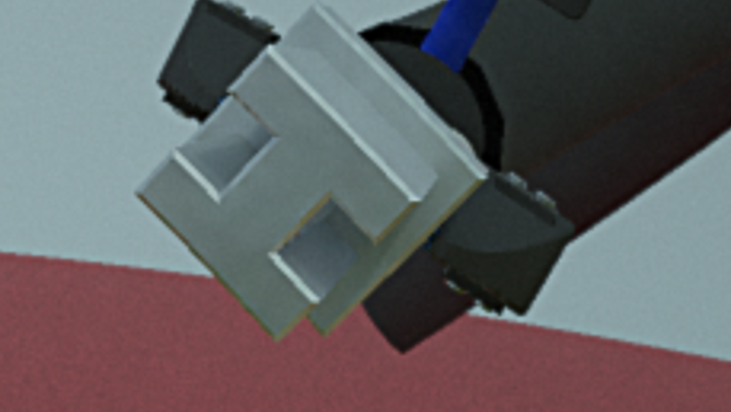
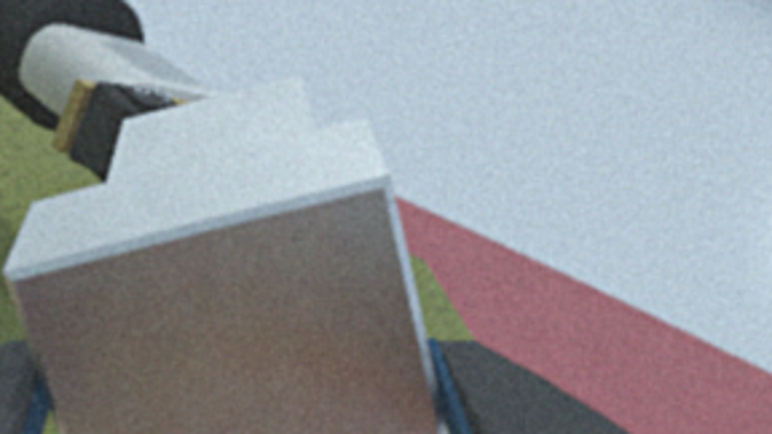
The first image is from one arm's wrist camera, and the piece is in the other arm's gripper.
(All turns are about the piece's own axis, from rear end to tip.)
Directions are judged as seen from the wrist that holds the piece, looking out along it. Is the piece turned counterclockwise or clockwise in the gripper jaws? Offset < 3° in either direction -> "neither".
Counterclockwise
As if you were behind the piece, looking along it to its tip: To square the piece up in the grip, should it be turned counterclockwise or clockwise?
Clockwise
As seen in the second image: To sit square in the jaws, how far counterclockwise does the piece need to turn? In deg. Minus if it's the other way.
-15
